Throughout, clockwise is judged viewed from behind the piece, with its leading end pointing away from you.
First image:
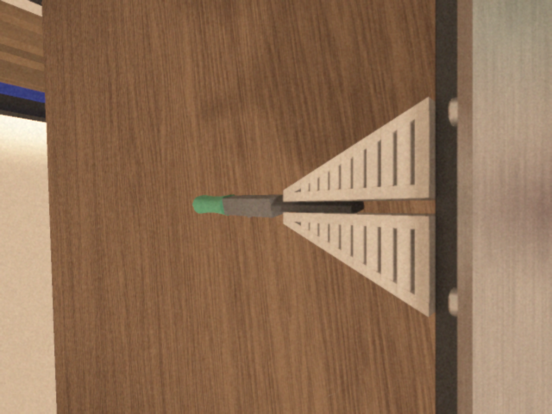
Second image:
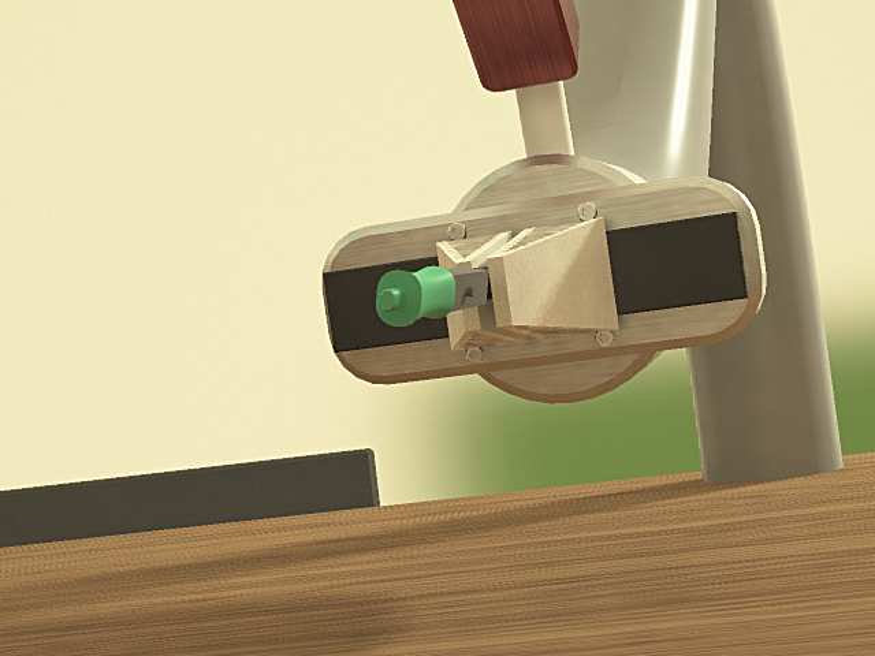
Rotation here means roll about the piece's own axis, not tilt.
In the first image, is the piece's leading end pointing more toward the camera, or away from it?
Away

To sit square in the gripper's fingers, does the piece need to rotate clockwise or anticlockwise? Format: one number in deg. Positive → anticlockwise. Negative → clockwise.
-14

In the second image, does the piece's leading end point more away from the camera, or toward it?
Toward
